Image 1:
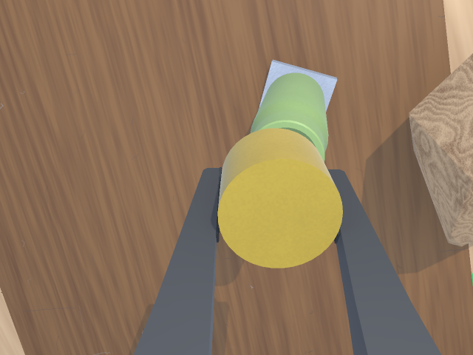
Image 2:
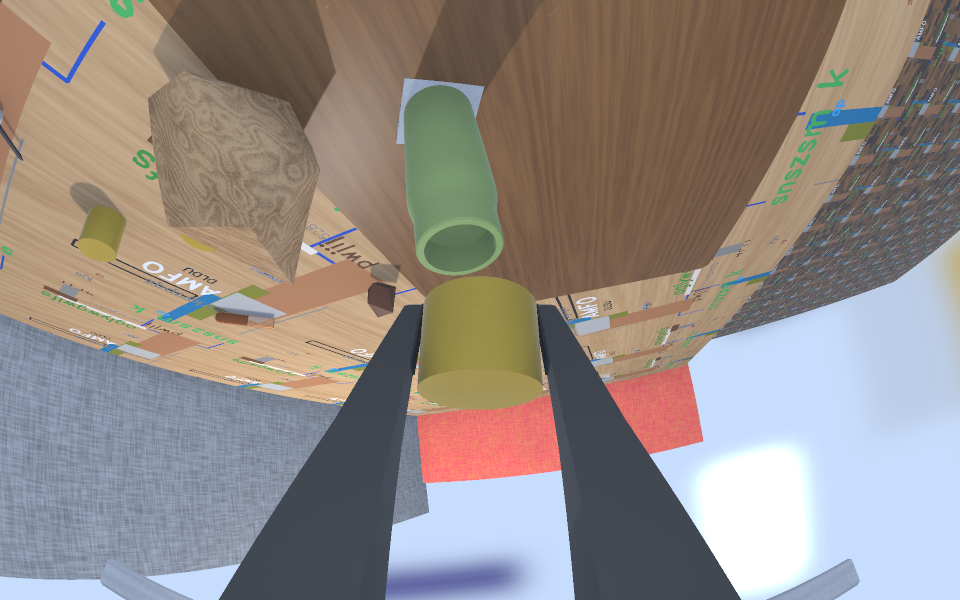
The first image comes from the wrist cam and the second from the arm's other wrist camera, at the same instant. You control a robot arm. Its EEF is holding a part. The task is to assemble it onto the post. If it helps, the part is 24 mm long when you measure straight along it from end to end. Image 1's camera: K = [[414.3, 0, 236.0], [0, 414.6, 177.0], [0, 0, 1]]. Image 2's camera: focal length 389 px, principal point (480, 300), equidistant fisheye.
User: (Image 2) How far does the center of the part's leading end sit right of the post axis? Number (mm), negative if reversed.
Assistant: 2.5

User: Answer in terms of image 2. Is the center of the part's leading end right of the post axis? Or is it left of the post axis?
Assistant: Right

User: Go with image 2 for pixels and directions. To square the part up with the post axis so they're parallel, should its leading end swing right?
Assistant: No

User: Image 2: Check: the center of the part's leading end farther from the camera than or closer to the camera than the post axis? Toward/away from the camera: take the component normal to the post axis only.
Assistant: Farther
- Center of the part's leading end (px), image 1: (272, 177)
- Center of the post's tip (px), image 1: (285, 158)
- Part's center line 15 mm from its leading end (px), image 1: (277, 199)
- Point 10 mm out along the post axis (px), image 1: (283, 169)
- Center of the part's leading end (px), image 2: (480, 308)
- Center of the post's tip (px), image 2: (460, 249)
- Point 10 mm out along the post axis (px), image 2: (465, 276)
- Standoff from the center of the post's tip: 20.3 mm
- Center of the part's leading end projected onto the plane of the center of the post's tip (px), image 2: (469, 251)
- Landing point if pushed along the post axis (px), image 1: (277, 153)

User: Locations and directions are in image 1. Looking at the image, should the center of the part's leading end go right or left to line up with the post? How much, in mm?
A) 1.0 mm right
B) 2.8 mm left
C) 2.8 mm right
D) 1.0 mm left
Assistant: C

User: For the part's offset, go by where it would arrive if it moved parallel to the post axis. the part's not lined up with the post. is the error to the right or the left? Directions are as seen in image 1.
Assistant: to the left
